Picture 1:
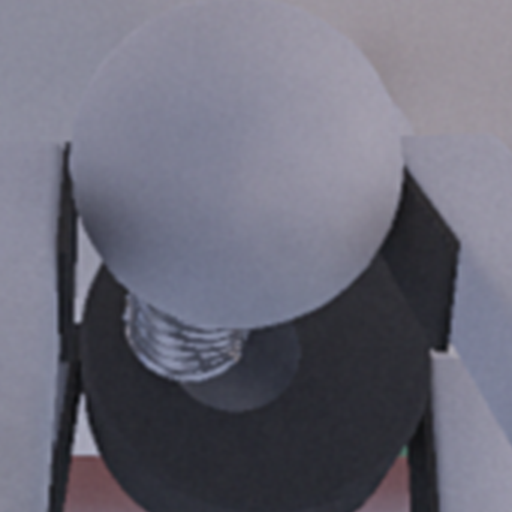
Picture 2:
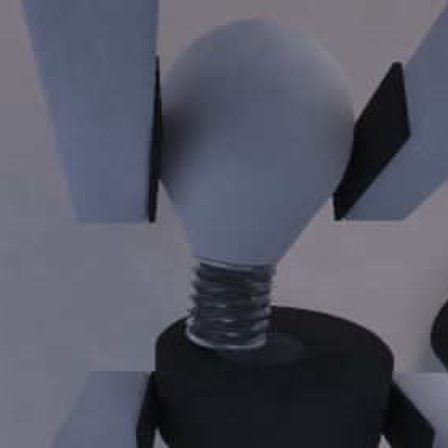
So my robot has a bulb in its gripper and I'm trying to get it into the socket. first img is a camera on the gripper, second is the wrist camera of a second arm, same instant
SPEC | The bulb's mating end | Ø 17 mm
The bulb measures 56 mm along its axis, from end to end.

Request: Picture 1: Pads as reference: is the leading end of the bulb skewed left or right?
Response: left
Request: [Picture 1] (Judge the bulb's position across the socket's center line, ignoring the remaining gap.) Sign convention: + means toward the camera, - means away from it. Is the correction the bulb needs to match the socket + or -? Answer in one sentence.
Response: The correction is +.
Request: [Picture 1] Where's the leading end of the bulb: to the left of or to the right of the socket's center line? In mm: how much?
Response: left, 6.9 mm
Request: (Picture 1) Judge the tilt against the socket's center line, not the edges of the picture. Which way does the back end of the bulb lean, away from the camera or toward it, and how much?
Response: Away from the camera, 4 degrees.
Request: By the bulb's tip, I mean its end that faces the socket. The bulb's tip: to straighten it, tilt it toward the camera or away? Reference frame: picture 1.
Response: Away, by 4°.
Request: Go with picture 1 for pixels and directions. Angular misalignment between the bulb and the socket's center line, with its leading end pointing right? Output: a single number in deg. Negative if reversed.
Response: -5
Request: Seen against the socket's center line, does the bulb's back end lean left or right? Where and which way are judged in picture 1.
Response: right
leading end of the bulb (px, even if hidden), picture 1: (184, 327)
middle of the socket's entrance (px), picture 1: (232, 346)
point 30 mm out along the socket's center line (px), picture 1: (255, 236)
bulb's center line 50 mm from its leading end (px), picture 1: (255, 91)
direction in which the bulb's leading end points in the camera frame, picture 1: [-0.12, 0.60, 0.79]
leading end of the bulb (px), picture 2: (225, 338)
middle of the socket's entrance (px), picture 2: (258, 346)
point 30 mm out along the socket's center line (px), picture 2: (268, 192)
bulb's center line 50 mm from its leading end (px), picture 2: (260, 61)
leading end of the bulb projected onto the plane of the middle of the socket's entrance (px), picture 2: (225, 342)
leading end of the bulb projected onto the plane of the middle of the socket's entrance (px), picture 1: (184, 330)
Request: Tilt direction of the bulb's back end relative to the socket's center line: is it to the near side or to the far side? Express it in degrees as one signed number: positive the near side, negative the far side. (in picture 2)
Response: -4
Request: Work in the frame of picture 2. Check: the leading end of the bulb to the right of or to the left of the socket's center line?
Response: left
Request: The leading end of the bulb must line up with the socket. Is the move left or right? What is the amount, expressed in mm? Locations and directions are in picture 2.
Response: right, 6.9 mm
